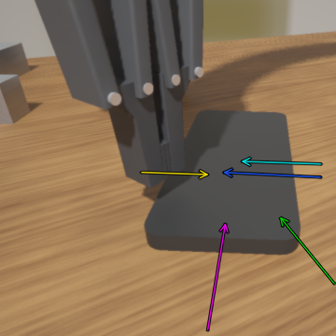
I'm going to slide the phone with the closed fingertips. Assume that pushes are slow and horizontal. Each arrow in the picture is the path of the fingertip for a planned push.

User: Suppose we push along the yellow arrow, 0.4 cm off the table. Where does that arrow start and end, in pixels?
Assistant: From [141, 172] to [207, 174]

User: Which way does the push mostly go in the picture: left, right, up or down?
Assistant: right

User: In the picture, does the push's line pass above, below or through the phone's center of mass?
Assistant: Below it

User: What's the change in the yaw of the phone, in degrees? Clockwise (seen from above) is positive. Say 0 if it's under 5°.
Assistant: -15
